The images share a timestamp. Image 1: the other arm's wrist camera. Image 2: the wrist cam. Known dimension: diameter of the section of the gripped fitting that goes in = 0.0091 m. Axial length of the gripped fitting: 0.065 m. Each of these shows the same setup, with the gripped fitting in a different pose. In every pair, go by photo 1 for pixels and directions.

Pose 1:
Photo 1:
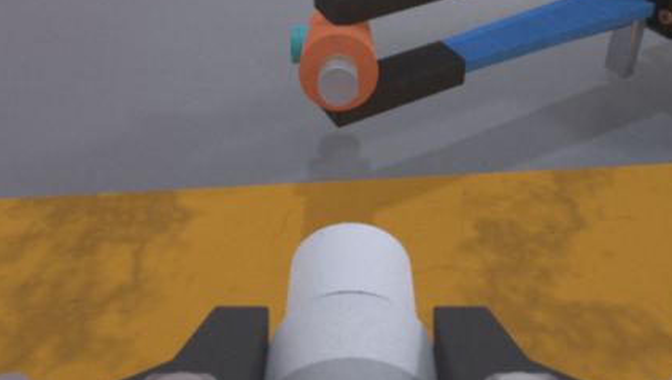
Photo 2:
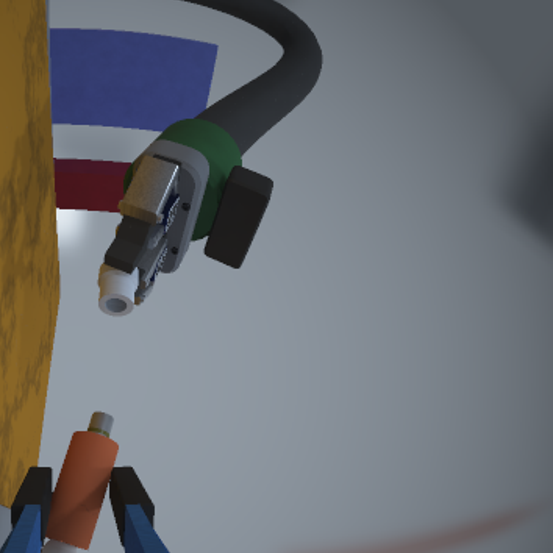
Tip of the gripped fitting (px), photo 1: (338, 87)
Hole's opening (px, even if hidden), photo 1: (350, 271)

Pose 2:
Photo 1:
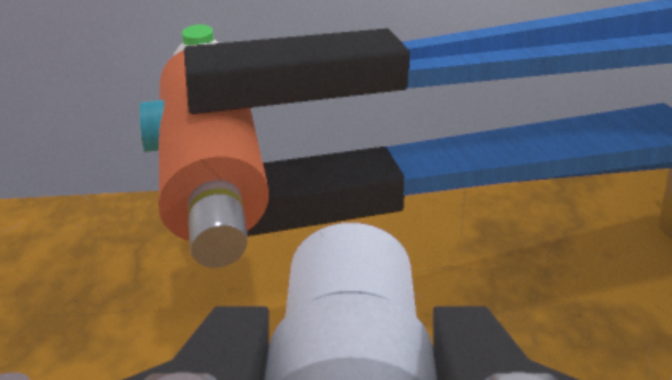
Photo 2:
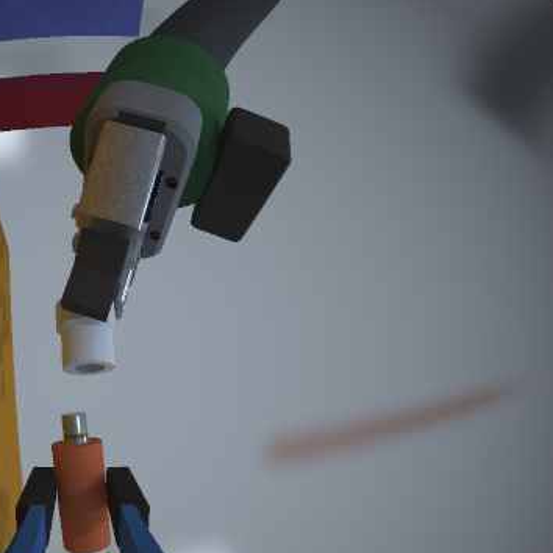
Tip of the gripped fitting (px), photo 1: (219, 246)
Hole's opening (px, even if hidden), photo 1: (350, 271)

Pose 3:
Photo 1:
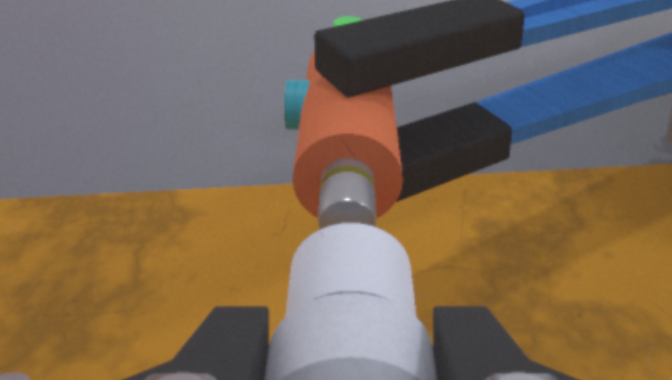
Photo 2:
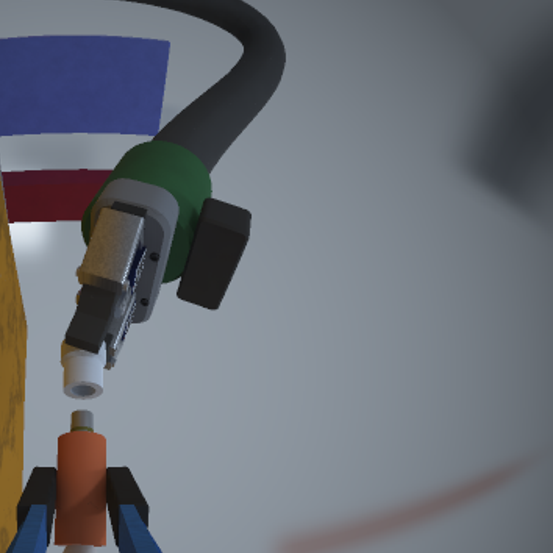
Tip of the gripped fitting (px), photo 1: (347, 223)
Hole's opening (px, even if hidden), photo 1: (350, 271)

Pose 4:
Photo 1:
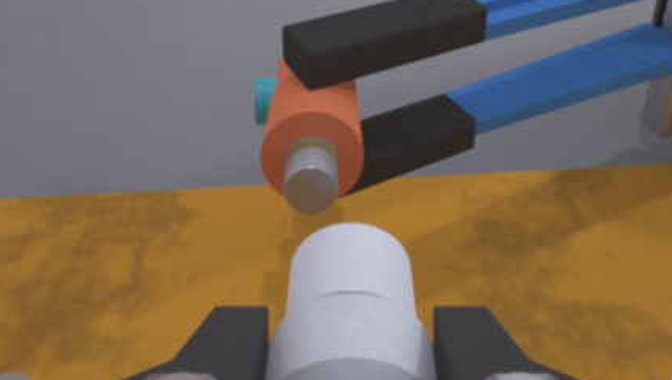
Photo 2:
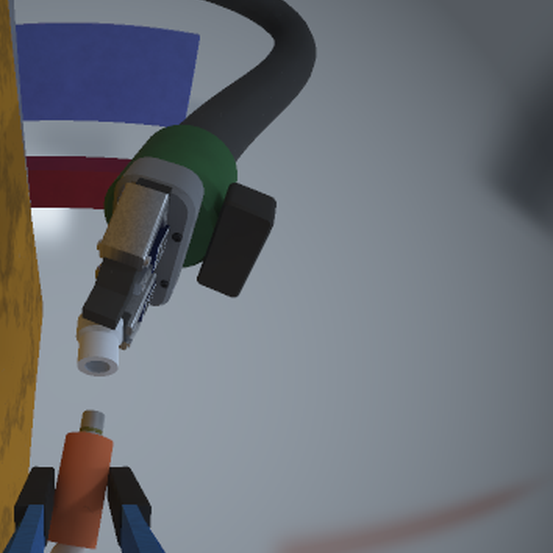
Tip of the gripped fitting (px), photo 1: (310, 191)
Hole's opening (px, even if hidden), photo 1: (350, 271)

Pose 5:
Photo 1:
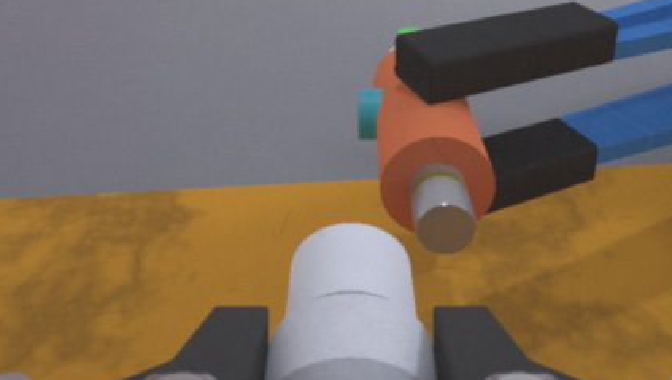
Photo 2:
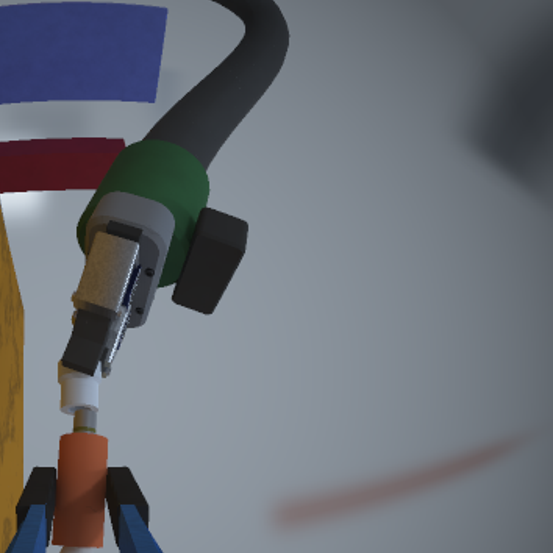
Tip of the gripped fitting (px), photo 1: (446, 229)
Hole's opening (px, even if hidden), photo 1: (350, 271)

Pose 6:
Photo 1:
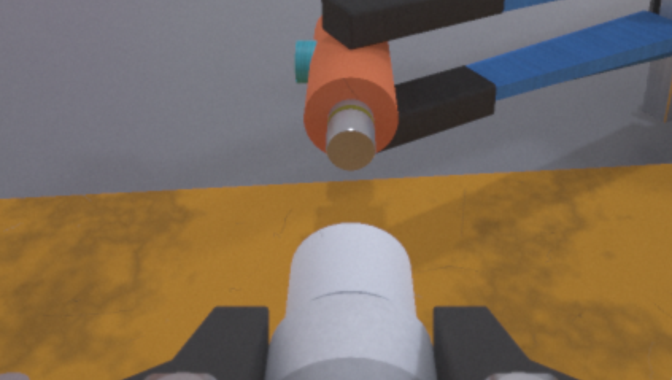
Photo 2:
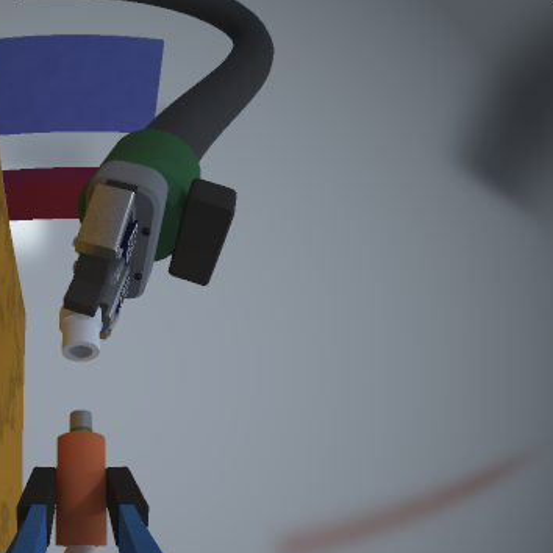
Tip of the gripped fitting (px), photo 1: (350, 150)
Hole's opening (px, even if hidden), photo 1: (350, 271)
